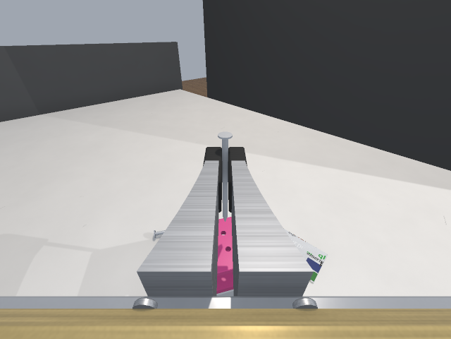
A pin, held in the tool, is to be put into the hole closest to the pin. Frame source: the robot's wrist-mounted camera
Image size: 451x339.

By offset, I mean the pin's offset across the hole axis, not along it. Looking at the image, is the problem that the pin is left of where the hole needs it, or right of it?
It's right of it.
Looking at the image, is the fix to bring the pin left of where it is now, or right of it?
The fix is to bring it left.
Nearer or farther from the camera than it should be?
nearer
